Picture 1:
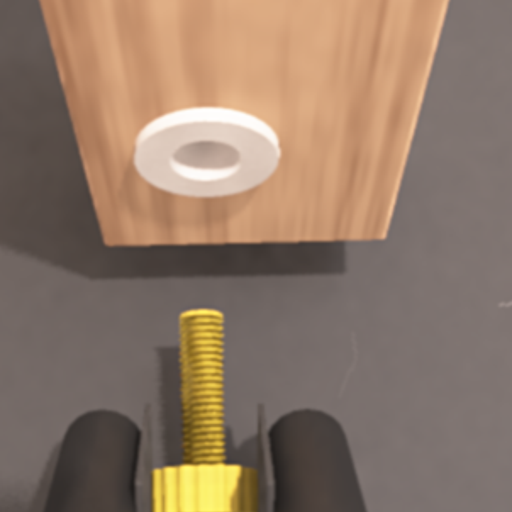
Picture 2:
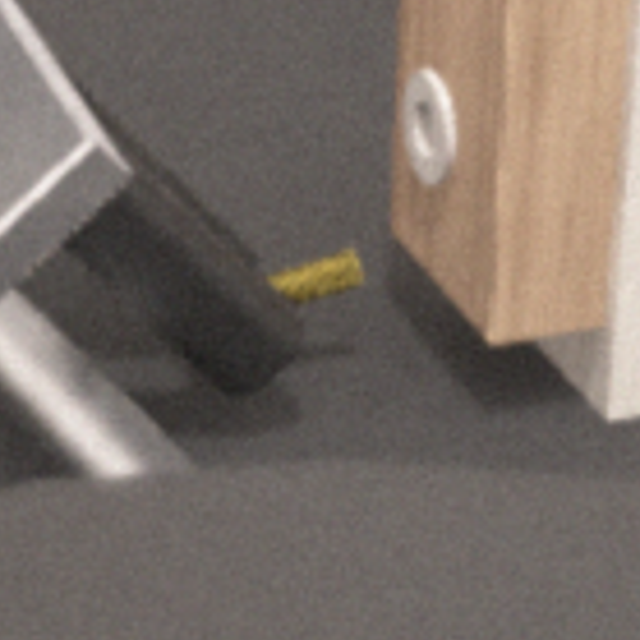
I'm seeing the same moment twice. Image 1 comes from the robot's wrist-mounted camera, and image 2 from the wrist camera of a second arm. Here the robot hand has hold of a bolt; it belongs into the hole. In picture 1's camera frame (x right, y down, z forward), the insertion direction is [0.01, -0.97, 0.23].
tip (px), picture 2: (354, 268)

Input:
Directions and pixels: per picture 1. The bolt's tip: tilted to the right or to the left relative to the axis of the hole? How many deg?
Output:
1° left
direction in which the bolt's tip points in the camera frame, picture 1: [-0.02, -1.00, 0.07]
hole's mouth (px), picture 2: (424, 128)
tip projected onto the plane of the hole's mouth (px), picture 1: (201, 248)

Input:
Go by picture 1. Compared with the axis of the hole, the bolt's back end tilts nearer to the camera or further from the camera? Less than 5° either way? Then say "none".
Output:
further

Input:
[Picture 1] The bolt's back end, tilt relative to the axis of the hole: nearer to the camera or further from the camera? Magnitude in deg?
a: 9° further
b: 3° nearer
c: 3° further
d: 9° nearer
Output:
a
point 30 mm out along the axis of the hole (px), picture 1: (206, 461)
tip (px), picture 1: (201, 315)
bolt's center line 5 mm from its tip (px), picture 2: (317, 280)

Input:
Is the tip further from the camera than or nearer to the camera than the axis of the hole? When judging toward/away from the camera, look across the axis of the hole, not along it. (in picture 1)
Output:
further

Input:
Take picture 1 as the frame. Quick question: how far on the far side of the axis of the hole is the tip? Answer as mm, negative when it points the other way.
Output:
18.5
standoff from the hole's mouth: 8.1 mm
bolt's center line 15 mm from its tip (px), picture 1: (203, 450)
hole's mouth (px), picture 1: (206, 160)
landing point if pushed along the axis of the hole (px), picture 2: (415, 259)
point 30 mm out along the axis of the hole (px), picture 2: (190, 161)

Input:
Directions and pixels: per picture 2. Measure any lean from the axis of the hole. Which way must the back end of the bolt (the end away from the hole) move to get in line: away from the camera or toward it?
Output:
Toward it

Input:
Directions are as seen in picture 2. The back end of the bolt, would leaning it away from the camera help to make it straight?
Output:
No
